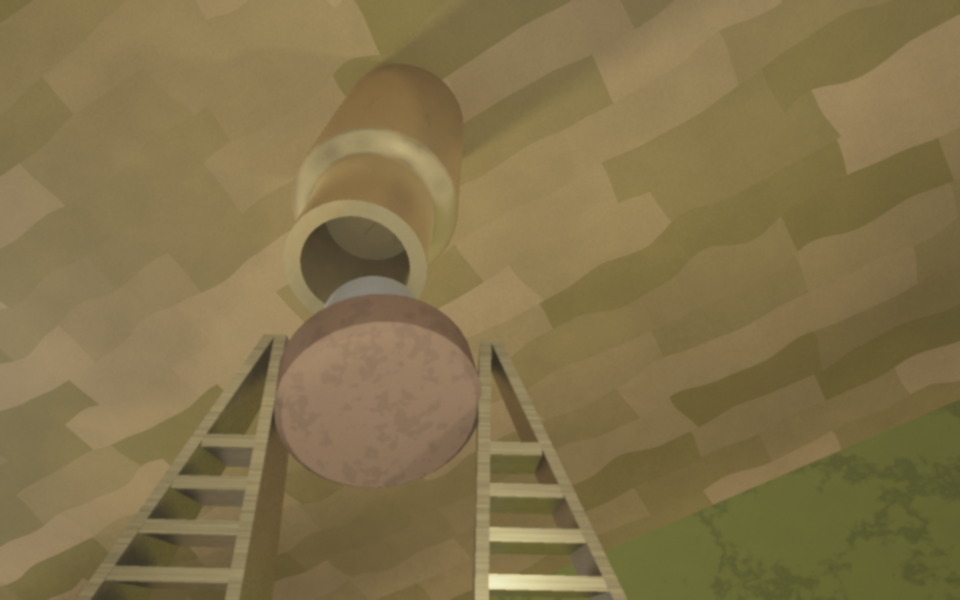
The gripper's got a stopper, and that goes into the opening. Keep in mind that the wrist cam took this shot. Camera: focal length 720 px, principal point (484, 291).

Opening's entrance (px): (355, 267)
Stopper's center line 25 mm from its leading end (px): (381, 413)
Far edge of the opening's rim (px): (342, 311)
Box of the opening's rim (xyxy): [300, 216, 409, 313]
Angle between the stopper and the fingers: 36.9°
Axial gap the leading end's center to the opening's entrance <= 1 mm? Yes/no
No
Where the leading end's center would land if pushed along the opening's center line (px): (385, 270)
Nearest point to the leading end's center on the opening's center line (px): (338, 315)
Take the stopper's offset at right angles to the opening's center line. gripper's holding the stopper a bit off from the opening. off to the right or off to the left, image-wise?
to the right
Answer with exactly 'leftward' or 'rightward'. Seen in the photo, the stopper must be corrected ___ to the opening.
leftward
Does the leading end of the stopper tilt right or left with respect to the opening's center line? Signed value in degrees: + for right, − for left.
-9.7
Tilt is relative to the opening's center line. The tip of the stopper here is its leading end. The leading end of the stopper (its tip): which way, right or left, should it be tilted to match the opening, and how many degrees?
Right, 9.7°
